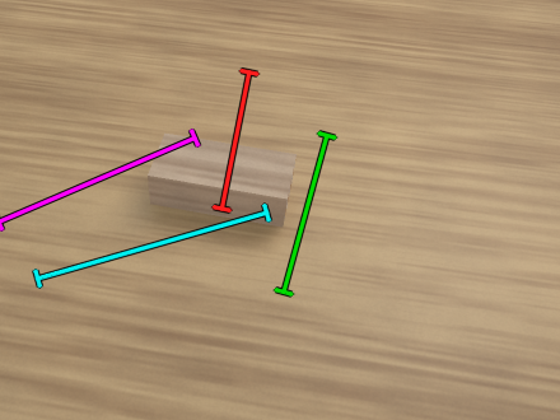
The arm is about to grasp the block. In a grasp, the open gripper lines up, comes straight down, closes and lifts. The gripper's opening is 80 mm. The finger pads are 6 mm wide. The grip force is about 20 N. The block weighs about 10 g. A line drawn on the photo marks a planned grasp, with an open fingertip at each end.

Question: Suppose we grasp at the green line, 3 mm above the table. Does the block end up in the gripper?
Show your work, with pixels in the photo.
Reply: Open fingertips: (283, 291) and (327, 135)
Way in: clear.
Between the pads: nothing. They close 4 mm to the side of it.
Answer: No
